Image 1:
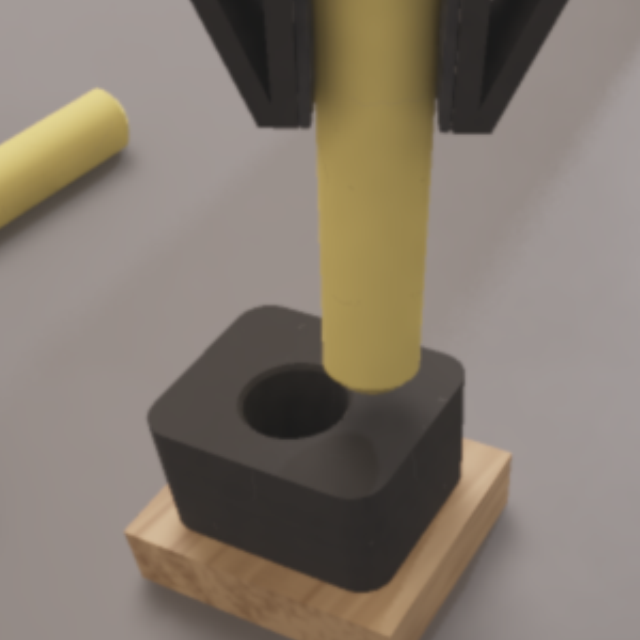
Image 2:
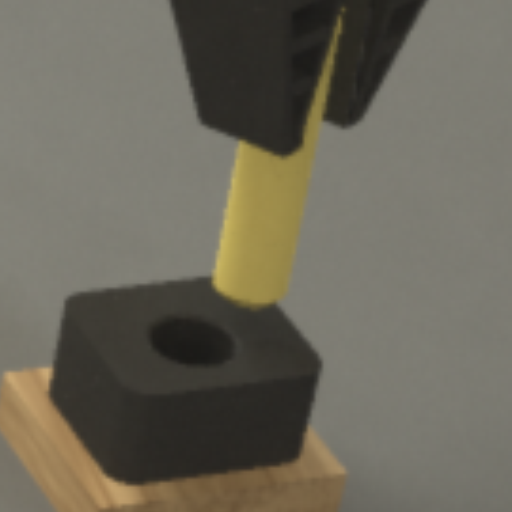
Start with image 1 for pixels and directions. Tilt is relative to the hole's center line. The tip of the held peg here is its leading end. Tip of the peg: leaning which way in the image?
Left
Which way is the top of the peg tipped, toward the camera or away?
away
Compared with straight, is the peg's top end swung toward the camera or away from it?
The top end is swung away from the camera.
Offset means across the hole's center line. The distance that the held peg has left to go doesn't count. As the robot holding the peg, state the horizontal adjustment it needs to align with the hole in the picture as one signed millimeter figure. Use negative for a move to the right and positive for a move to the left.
+9.8 mm
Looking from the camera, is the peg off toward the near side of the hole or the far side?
Near side
